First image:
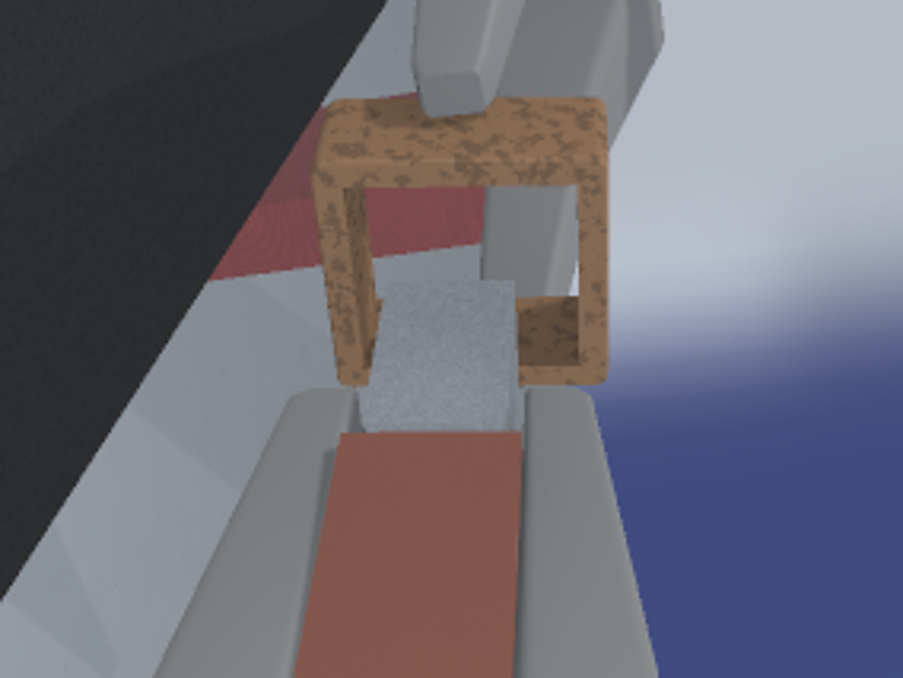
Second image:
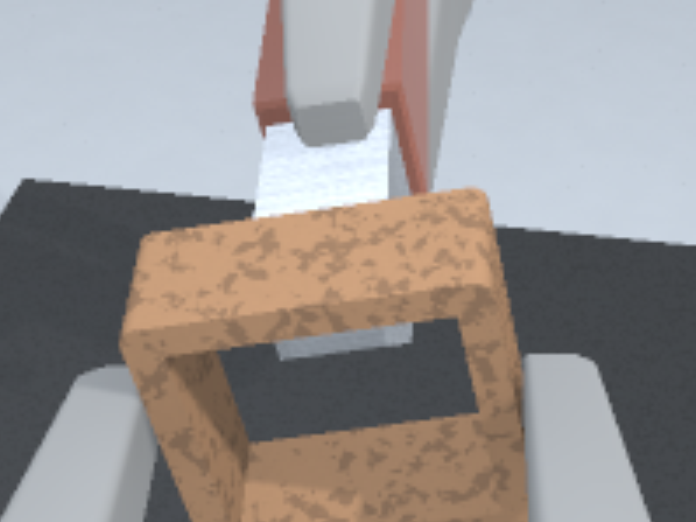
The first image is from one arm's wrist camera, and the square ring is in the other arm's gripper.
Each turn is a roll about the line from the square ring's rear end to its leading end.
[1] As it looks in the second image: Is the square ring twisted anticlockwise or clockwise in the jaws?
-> anticlockwise
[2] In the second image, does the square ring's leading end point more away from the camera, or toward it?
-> away
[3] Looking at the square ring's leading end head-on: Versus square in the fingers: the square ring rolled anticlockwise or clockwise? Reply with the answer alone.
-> clockwise
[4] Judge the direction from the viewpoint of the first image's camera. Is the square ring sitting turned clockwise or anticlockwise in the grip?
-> clockwise
